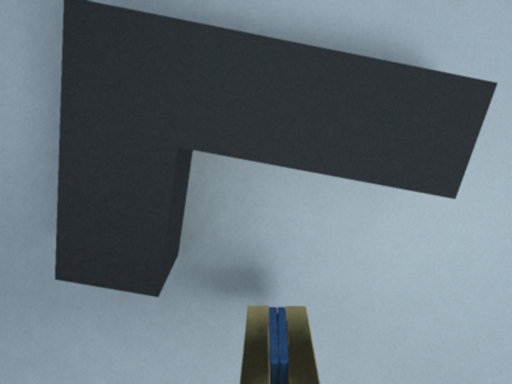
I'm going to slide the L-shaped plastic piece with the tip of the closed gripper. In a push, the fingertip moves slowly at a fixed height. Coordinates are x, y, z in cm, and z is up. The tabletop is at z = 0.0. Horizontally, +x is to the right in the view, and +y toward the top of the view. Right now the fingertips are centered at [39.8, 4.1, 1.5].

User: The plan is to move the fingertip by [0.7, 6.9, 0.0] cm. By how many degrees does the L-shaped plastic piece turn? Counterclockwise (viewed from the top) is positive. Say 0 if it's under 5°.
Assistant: 33
